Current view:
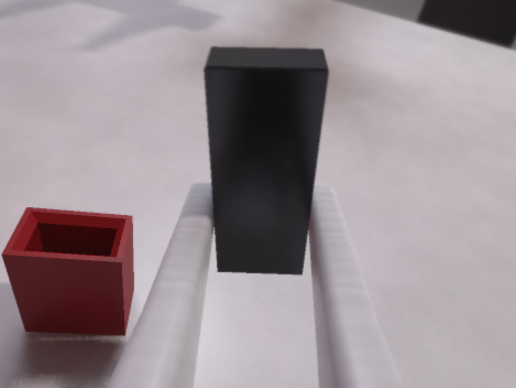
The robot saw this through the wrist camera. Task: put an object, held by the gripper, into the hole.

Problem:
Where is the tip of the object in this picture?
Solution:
[260, 259]

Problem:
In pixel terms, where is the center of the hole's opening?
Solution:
[72, 233]

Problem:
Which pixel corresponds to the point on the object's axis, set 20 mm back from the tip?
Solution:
[262, 191]

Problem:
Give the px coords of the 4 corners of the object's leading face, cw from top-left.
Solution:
[221, 244], [300, 247], [302, 276], [217, 273]

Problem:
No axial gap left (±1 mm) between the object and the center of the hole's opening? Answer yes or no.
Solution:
no

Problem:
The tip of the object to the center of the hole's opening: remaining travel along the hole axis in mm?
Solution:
8 mm

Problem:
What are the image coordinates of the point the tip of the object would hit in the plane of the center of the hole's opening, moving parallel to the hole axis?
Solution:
[254, 283]

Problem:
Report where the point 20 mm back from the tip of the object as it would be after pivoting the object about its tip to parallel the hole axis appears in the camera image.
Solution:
[277, 192]

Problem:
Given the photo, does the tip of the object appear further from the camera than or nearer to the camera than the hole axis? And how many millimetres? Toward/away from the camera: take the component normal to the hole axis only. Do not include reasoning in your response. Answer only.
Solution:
16 mm nearer

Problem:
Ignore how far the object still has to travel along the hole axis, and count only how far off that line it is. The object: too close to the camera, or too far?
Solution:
Too close

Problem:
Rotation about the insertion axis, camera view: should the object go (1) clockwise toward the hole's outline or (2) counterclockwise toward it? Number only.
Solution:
2

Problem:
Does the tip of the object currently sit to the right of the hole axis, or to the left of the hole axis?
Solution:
right
